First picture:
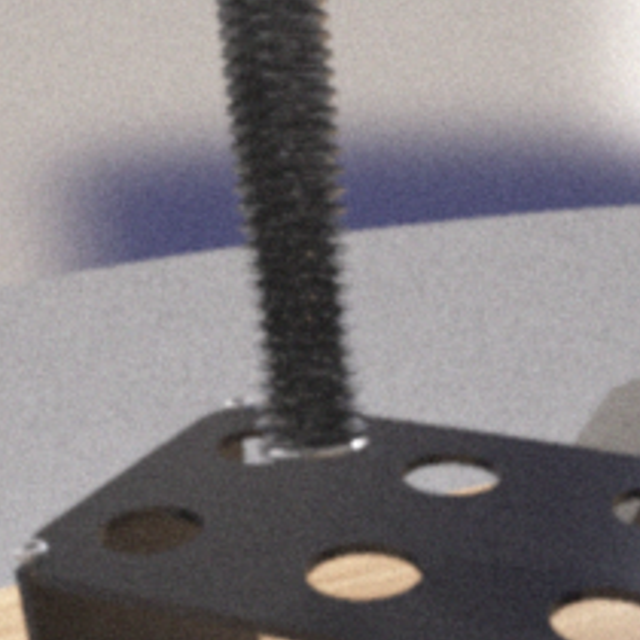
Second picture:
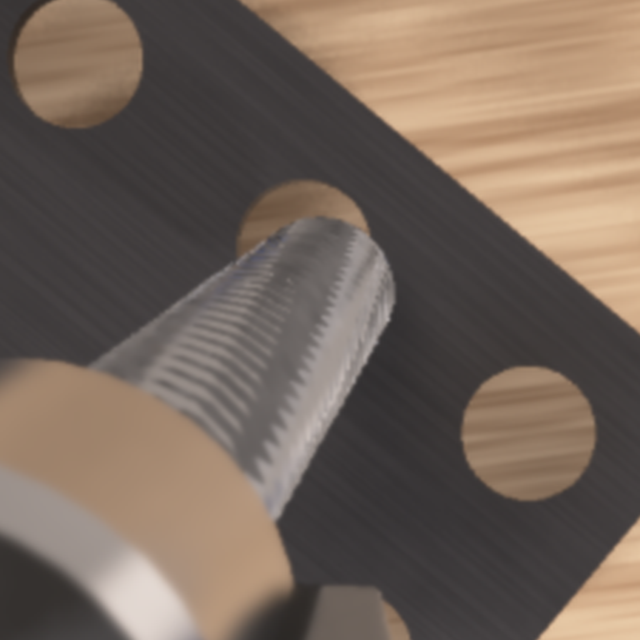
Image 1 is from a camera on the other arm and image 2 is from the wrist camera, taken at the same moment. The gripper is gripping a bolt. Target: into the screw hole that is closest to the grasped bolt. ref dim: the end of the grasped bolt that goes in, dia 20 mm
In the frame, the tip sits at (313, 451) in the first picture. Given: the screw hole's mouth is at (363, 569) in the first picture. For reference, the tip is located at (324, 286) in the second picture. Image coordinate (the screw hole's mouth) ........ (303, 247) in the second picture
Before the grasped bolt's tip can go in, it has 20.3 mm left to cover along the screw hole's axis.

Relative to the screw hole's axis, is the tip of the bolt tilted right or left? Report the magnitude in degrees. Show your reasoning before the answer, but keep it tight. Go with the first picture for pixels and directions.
Tip at (313, 451)
50 mm back along its center line: (287, 166)
If it were straight, that would be at (297, 166)
The difference has a component of 12.3 px left
At about 6.08 px/mm, that's 12.3 / 6.08 = 2.0 mm
Its back end leans asin(2.0 / 50) = 2° that way, so its tip points right
Final answer: 2 degrees right
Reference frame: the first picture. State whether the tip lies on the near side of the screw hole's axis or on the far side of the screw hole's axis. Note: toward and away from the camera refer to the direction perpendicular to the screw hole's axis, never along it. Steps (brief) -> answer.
Tip at (313, 451), screw hole at (363, 569)
Gap along the axis ≈ 20.3 mm
Pushed straight in, it lands at (319, 554)
Its miss has a component of 16.1 px to the far side
Scale that way ≈ 2.63 px/mm
Offset = 16.1 / 2.63 = 6.1 mm
Final answer: far side
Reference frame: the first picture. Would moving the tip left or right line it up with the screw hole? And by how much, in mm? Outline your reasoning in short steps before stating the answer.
Tip at (313, 451), screw hole at (363, 569)
Gap along the axis ≈ 20.3 mm
Pushed straight in, it lands at (319, 554)
Its miss has a component of 44.1 px left
Scale that way ≈ 5.57 px/mm
Offset = 44.1 / 5.57 = 7.9 mm
Final answer: 7.9 mm right
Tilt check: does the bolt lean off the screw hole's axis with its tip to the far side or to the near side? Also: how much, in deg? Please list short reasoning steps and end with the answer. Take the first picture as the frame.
If it were straight, the bolt would be seen about 67° from end-on
It's seen about 83° from end-on
Its back end leans 83 - 67 = 16° to the far side, so its tip points to the near side
Final answer: 16 degrees to the near side
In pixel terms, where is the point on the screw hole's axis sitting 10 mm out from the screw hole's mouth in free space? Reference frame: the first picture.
(362, 518)
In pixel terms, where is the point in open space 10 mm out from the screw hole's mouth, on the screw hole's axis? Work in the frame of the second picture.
(291, 239)
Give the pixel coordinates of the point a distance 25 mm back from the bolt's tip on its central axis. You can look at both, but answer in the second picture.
(290, 325)
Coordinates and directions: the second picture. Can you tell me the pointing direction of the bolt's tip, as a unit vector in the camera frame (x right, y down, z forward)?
[0.05, -0.34, 0.94]
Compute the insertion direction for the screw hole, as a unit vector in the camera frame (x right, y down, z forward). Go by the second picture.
[0.02, -0.07, 1.00]
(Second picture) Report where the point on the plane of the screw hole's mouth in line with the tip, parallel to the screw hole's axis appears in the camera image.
(344, 298)
